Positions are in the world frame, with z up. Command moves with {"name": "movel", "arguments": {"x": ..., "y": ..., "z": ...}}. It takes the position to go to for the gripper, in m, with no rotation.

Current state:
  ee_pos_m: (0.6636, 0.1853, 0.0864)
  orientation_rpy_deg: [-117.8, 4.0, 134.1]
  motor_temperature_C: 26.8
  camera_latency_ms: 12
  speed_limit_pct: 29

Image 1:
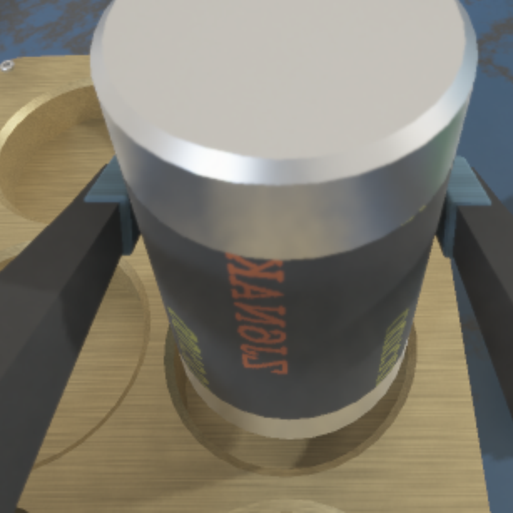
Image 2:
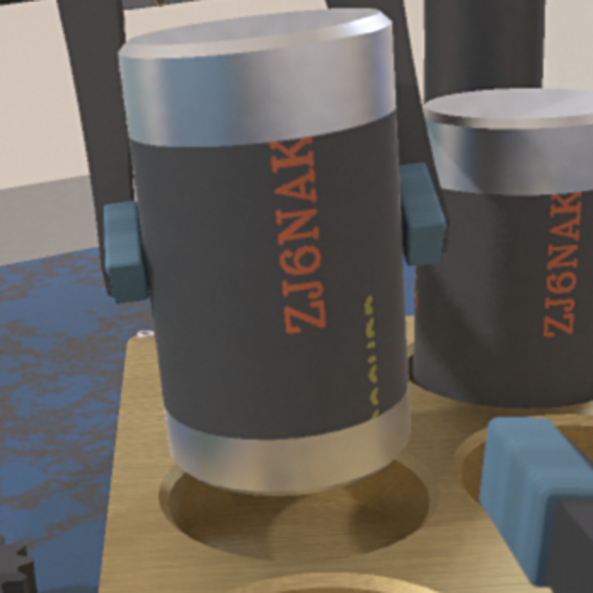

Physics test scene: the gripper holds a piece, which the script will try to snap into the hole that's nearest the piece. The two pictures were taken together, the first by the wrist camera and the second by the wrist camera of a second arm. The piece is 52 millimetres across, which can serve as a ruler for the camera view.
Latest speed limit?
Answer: 29%
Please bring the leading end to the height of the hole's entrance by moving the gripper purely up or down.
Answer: {"name": "movel", "arguments": {"x": 0.6636, "y": 0.1853, "z": 0.0757}}
